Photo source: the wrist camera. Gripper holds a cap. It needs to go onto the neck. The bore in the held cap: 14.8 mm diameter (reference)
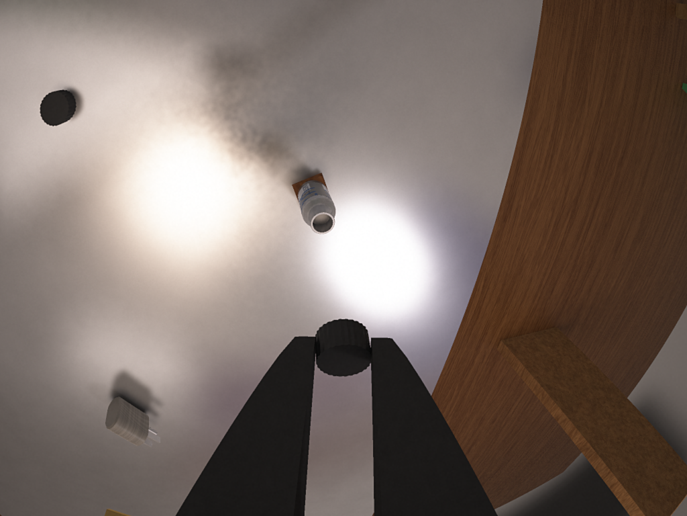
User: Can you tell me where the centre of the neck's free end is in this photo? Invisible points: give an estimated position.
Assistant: (322, 223)
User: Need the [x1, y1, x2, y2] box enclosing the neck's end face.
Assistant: [310, 211, 335, 234]
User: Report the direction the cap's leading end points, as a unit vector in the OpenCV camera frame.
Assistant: [-0.07, -0.62, 0.78]
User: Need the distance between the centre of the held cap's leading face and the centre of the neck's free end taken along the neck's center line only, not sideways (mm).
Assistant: 79
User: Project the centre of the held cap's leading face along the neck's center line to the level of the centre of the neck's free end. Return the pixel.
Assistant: (313, 238)
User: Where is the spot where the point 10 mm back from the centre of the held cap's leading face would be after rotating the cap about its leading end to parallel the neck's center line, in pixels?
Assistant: (347, 355)
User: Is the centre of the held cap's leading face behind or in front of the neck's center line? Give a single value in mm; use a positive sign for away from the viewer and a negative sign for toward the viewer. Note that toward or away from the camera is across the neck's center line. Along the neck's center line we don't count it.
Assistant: 7
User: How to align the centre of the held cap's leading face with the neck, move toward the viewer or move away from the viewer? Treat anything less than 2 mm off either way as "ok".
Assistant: toward
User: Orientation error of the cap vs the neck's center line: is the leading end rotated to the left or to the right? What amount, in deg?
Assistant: 9 degrees right
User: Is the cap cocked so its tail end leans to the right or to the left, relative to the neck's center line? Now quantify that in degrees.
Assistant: 9 degrees left
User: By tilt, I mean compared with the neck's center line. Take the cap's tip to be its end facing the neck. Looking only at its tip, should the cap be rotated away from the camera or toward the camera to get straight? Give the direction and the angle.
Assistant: Away from the camera, 5°
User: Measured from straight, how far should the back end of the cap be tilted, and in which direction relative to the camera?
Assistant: 5°, toward the camera
